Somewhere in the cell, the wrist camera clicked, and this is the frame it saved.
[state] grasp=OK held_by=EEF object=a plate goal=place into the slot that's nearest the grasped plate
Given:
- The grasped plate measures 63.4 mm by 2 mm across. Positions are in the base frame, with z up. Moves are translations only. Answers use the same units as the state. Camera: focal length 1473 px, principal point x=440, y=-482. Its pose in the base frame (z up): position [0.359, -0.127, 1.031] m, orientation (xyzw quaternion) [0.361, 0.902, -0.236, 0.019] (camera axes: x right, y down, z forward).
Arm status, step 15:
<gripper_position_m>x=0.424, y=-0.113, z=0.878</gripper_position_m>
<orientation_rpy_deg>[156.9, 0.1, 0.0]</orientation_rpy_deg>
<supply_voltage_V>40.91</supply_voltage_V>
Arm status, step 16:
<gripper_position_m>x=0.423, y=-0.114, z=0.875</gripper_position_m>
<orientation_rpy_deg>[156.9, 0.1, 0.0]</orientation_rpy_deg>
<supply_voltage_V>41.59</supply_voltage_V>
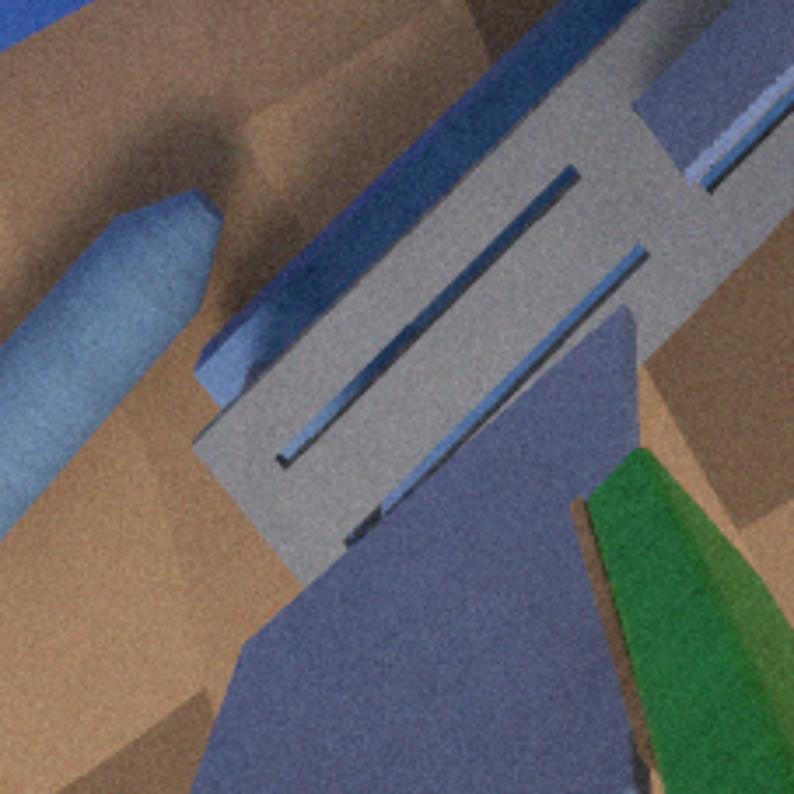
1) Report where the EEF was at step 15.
x=0.424, y=-0.113, z=0.878
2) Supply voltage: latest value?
41.59 V
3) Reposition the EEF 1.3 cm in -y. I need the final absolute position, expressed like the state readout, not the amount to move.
x=0.423, y=-0.127, z=0.875
